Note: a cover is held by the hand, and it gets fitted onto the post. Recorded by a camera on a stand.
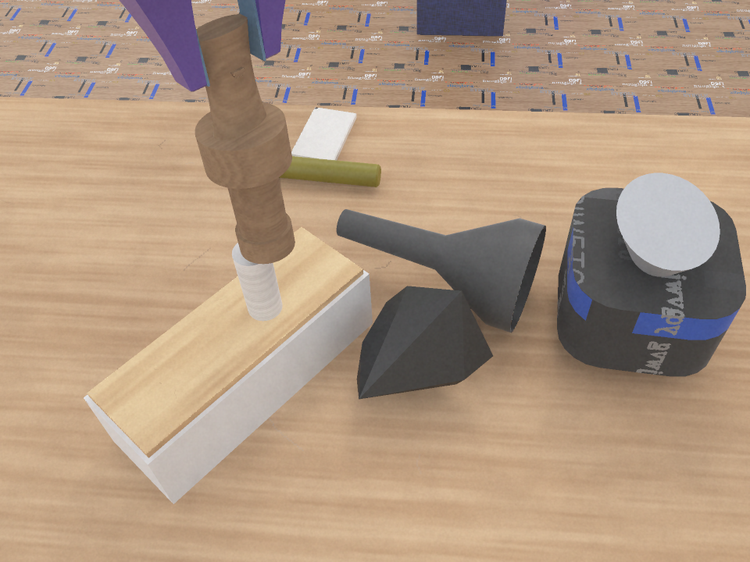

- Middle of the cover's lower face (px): (267, 245)
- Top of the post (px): (250, 251)
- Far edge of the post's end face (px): (247, 238)
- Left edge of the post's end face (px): (232, 255)
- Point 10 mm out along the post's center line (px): (245, 230)
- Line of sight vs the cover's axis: 50°
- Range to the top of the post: 24.3 cm
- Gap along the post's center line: 1.5 mm
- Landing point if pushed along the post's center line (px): (268, 248)
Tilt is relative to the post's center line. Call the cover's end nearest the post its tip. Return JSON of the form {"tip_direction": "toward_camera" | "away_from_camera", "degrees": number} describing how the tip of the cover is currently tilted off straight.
{"tip_direction": "toward_camera", "degrees": 7}
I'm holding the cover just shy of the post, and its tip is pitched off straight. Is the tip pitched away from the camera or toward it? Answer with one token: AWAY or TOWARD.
TOWARD
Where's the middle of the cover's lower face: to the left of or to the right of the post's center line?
Right
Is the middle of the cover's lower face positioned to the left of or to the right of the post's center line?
Right
